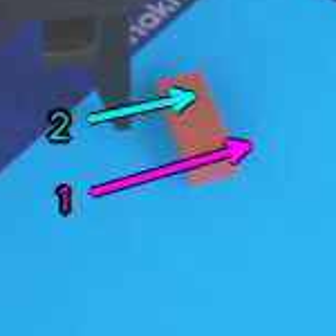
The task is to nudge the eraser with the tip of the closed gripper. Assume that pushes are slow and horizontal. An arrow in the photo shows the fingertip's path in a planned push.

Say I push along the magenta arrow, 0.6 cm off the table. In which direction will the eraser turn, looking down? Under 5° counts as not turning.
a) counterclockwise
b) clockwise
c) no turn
a

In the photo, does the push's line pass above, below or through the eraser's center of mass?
Below it
